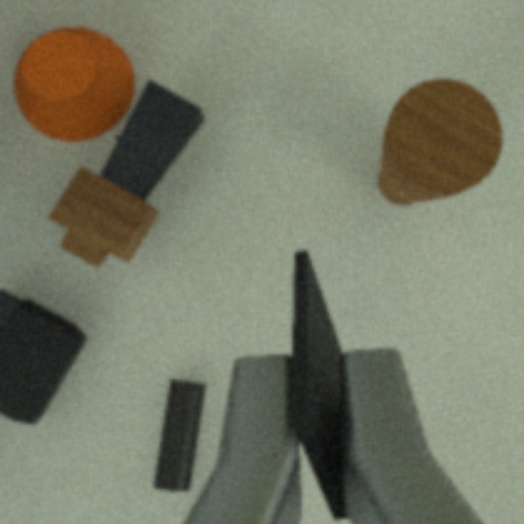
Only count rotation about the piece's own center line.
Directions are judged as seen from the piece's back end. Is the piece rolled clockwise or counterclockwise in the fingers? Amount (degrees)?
Counterclockwise, 13 degrees

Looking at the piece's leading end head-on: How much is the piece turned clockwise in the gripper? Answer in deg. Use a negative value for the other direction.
13

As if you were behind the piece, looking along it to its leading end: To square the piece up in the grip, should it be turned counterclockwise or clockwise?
Clockwise
